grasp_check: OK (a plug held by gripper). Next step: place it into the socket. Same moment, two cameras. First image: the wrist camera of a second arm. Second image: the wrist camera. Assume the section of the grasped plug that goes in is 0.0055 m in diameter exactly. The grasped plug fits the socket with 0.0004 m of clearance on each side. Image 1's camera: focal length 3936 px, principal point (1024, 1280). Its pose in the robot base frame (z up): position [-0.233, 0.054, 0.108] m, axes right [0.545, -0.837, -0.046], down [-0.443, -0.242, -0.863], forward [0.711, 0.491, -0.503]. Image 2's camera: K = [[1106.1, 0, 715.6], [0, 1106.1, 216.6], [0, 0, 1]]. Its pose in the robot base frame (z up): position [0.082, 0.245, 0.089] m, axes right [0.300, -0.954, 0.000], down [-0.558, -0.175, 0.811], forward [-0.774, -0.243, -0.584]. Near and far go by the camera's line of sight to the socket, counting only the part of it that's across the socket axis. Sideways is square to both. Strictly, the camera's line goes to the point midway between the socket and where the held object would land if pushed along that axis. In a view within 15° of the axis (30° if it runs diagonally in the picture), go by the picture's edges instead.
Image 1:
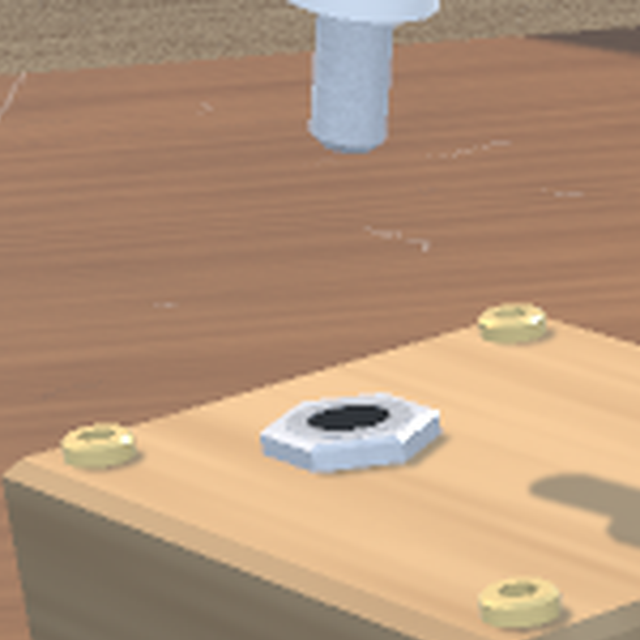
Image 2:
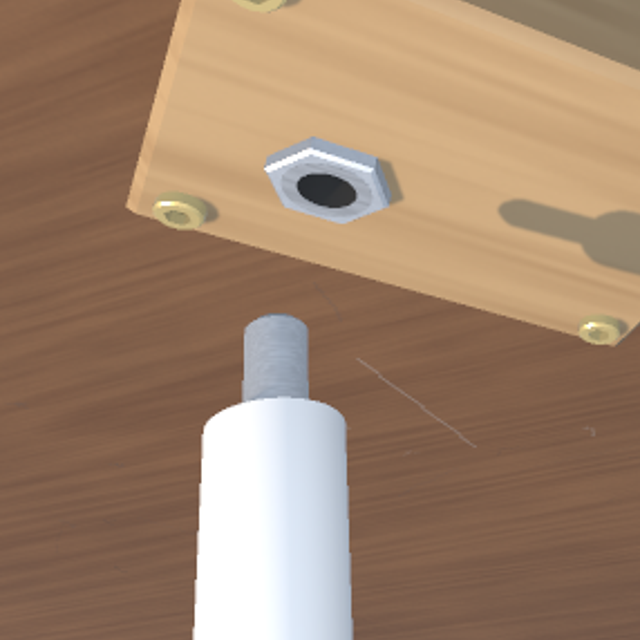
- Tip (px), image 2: (276, 323)

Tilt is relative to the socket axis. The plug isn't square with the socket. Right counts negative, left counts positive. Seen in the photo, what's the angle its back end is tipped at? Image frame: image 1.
-11°
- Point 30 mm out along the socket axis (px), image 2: (259, 451)
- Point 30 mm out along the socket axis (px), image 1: (293, 8)
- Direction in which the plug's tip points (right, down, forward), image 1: [-0.16, 0.82, 0.55]
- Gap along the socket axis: 19.2 mm

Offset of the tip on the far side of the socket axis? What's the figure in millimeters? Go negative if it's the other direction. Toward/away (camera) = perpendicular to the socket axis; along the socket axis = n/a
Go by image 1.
3.9

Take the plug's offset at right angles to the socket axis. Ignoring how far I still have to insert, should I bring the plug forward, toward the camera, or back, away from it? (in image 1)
I should bring it forward.
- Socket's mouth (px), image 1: (349, 418)

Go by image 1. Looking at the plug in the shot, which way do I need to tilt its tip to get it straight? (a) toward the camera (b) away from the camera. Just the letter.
a
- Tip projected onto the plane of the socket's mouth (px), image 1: (380, 399)
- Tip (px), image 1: (346, 144)
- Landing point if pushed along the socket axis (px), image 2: (319, 163)
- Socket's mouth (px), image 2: (327, 190)

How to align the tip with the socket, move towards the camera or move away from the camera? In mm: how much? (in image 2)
4.4 mm away

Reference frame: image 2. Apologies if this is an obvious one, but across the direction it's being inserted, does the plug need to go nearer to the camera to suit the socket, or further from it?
further
